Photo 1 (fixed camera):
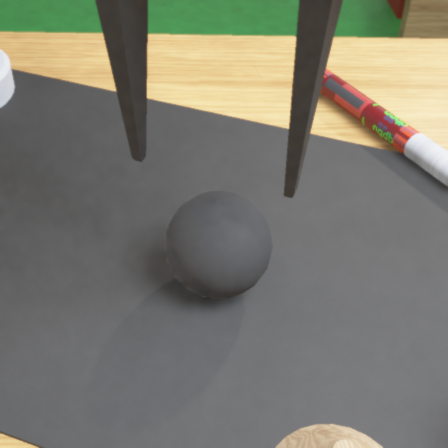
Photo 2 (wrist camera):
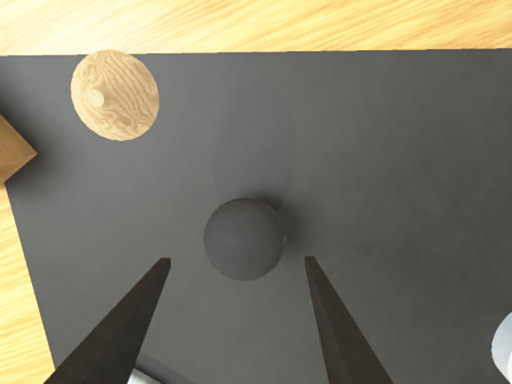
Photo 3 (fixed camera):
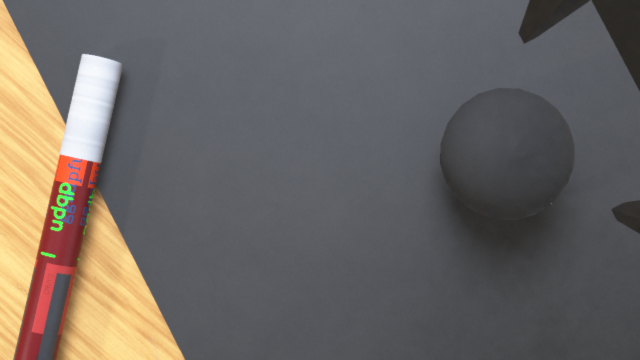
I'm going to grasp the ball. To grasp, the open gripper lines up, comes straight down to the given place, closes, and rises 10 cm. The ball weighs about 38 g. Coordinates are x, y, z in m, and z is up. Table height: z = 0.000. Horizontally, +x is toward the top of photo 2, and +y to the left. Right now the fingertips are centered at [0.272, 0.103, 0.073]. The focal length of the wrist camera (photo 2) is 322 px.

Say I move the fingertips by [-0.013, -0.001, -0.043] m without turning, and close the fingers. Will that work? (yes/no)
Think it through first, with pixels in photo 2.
Open fingertips: [193, 242] and [295, 241]
Their height above the table: 0.030 m
Way in: clear.
The fingers overlap it by 0.019 m from their tips.
Width at the pads: 0.047 m
Once gripped, the pads press on it about 10° from head-on.
Weight: about 38 g
Center of mass: [244, 238], 0.001 m horizontally from the middle of where it's gripped
The pads can hold that.
Answer: yes
